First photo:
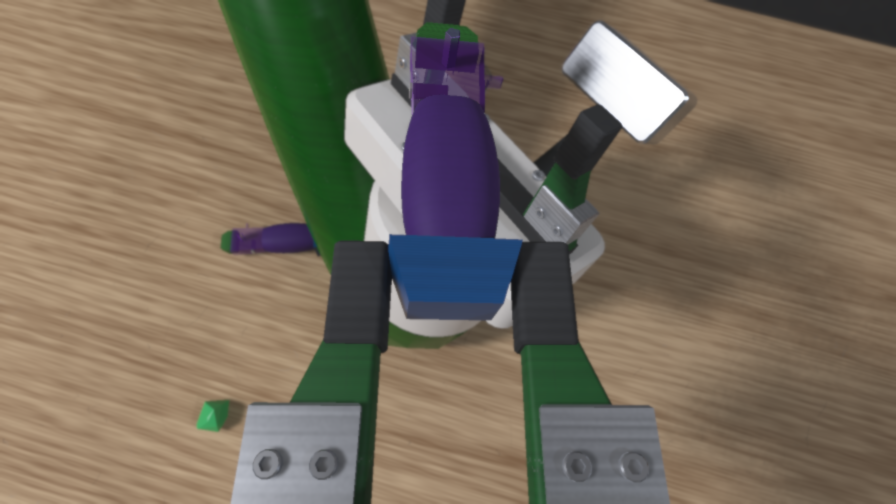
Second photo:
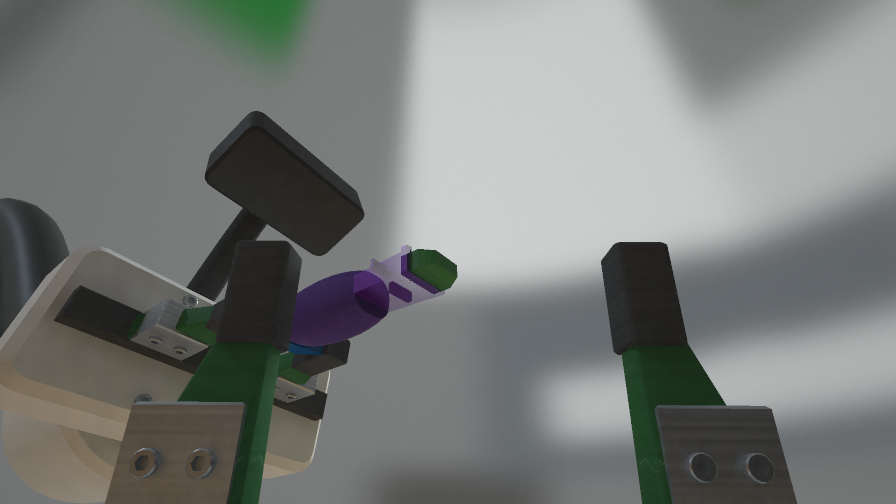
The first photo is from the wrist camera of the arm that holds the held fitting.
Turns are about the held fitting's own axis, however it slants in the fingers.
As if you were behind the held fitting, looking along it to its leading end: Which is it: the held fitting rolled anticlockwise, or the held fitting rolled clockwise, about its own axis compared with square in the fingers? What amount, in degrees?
7.4° clockwise
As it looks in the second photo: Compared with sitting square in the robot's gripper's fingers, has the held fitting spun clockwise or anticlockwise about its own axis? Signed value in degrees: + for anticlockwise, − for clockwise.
7.4
